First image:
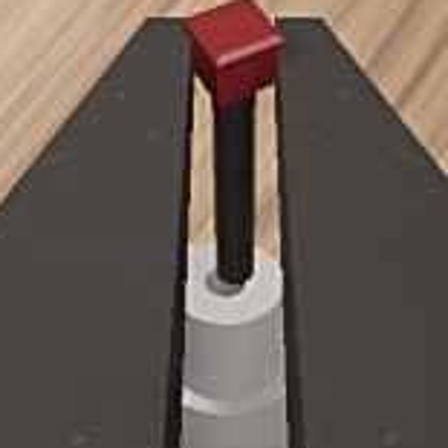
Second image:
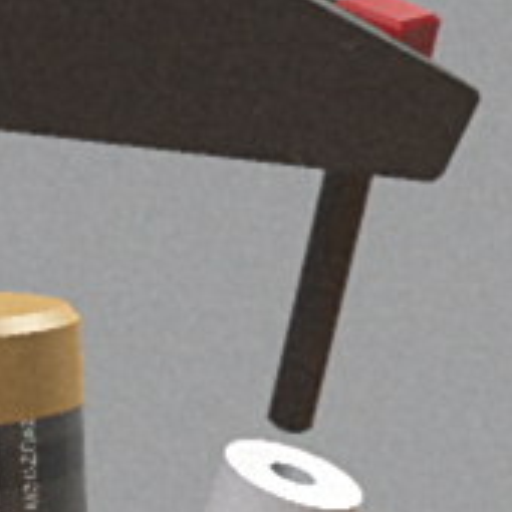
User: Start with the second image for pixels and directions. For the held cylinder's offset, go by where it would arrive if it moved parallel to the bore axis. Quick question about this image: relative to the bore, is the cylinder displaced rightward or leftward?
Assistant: It's displaced leftward.
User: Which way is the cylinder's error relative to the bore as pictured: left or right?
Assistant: Left
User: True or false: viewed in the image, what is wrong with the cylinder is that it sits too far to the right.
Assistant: False
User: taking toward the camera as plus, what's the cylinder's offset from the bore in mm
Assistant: +2.7 mm
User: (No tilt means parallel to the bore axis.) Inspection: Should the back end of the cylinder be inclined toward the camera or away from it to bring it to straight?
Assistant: The back end should be inclined 4.8° away from the camera.
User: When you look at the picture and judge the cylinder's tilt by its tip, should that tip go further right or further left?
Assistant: The tip should go further left.
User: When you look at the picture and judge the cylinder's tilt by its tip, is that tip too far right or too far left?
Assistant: The tip is too far right.
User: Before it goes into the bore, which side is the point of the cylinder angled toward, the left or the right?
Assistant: It's angled toward the right.
